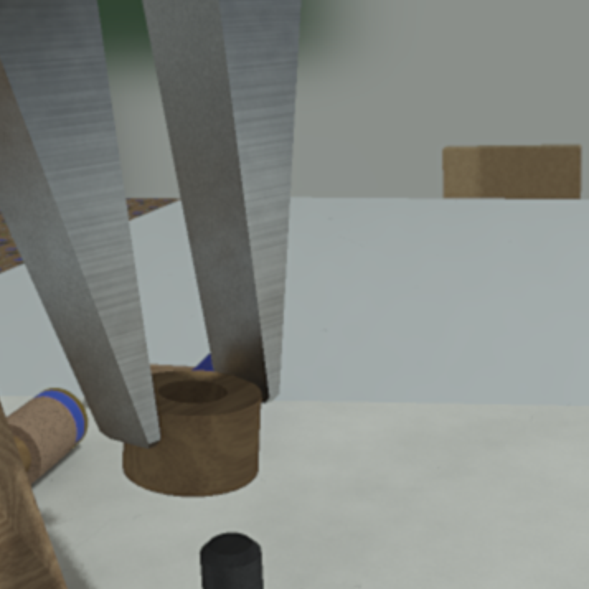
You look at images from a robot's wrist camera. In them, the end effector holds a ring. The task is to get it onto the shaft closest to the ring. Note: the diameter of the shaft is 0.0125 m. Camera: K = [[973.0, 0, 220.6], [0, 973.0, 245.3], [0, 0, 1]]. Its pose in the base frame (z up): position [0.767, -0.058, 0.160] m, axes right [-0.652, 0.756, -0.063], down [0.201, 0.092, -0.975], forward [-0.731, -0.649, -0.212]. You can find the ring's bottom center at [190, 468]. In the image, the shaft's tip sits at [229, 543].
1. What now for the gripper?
Swing the ring's top 5 degrees left, pivoting on its bottom. Shift the ring 6.8 mm right and 8.3 mm towards the camera. Then push it straight on.
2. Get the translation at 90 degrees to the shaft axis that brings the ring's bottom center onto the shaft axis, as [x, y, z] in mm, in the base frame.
[1.4, 10.6, 0.0]
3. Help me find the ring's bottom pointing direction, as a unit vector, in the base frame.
[0.09, -0.05, -1.00]
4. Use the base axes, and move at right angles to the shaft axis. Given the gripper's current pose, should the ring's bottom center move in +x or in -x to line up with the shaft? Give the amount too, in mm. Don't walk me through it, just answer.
+x, 1.4 mm
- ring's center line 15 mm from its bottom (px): [192, 398]
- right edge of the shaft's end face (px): [252, 541]
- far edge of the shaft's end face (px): [228, 532]
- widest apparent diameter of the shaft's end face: 45 px
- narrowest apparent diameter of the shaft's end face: 23 px
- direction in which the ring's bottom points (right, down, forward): [-0.03, 0.98, 0.18]
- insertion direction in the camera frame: [0.06, 0.98, 0.21]
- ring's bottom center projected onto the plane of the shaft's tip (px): [194, 525]
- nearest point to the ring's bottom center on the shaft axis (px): [225, 484]
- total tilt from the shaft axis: 6 degrees
